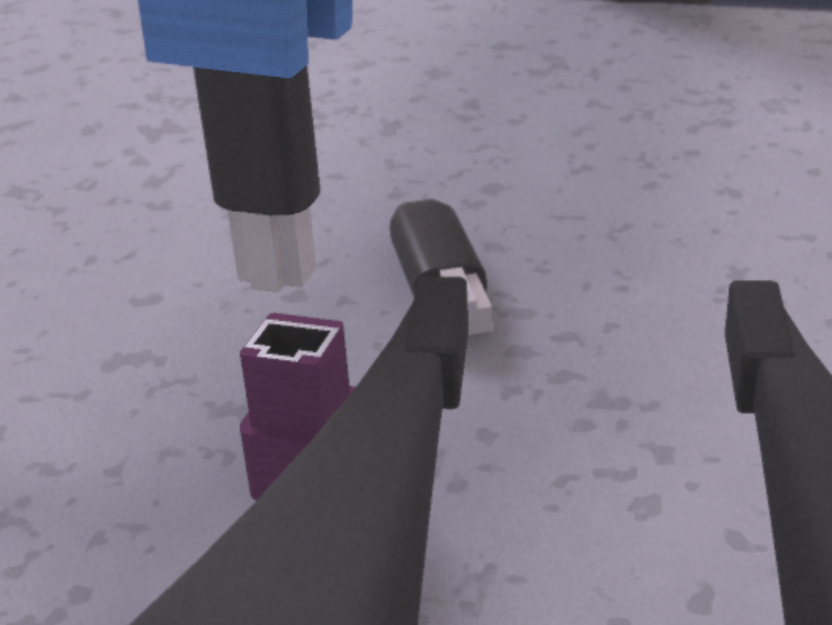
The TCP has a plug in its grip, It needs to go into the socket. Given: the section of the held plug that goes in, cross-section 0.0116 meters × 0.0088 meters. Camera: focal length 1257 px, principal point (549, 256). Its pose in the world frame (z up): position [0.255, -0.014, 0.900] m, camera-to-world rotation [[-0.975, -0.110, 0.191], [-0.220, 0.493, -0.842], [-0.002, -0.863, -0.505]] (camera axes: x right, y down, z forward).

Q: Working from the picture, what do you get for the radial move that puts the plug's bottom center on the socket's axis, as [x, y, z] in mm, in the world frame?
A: [-0.2, -2.1, 0.0]
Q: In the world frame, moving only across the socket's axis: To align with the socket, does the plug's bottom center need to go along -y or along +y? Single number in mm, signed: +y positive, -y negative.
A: -2.1
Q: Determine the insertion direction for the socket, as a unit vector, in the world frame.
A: [0.00, 0.00, -1.00]
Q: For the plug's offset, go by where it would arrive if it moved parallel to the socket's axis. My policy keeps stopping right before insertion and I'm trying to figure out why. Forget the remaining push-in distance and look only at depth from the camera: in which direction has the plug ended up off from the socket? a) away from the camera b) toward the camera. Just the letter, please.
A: b
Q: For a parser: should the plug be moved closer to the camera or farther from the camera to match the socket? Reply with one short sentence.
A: It should be moved farther from the camera.
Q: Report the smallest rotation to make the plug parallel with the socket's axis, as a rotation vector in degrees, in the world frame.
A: [1, 0, 0]
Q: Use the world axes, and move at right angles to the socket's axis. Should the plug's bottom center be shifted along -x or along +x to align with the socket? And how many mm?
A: -x, 0.2 mm
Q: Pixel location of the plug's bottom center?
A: (277, 274)
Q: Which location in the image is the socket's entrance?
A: (292, 337)
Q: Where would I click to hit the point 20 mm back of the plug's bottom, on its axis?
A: (264, 170)
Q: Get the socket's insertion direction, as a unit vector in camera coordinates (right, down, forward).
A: [0.00, 0.86, 0.51]
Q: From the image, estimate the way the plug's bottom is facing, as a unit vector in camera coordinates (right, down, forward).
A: [0.00, 0.86, 0.51]
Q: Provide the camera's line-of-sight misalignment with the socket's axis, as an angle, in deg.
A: 57°
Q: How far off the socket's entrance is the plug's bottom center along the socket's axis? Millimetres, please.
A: 14.4 mm
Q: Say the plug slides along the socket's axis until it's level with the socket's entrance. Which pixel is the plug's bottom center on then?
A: (286, 344)
